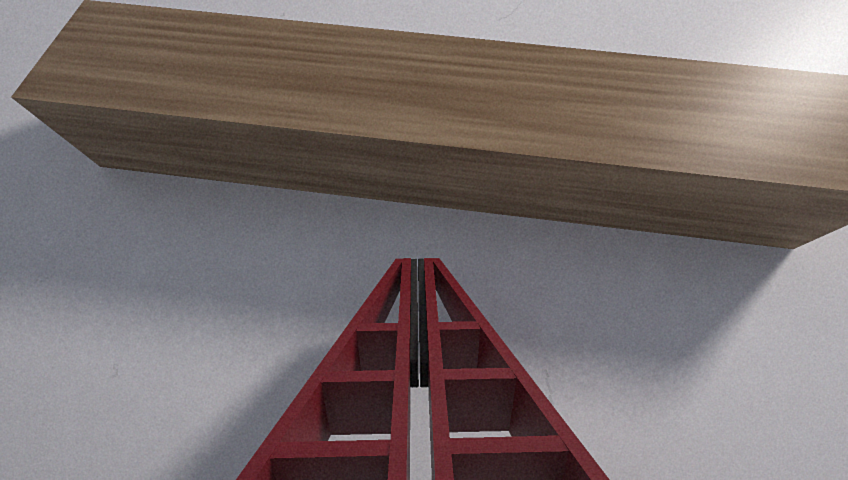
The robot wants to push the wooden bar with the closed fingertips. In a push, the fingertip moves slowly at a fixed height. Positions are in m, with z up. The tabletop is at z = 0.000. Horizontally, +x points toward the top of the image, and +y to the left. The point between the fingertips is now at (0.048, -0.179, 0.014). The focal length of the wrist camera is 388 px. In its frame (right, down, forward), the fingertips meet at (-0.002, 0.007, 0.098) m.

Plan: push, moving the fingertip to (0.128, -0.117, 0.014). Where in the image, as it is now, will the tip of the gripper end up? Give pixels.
(234, 46)

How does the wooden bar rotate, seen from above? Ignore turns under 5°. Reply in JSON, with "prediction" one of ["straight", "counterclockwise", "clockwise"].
{"prediction": "clockwise"}
